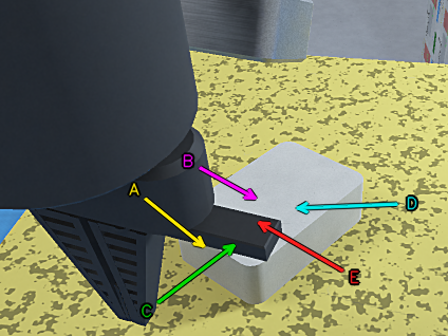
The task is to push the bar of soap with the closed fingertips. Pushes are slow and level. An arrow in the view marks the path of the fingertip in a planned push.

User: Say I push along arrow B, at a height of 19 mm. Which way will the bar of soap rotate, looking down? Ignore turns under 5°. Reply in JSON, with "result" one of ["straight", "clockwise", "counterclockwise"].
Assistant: {"result": "straight"}
